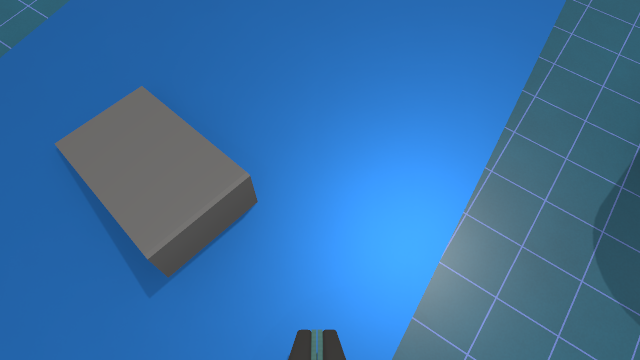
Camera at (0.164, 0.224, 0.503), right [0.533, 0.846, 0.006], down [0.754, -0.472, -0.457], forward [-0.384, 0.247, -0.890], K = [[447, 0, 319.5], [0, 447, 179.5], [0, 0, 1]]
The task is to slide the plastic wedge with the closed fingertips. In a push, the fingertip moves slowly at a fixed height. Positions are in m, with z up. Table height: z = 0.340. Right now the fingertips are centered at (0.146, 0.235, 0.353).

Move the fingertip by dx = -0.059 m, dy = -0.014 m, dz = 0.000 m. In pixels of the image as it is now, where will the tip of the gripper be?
(197, 213)

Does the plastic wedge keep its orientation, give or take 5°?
Yes

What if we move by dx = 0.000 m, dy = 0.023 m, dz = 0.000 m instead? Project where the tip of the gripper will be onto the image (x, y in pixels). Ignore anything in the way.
(375, 297)
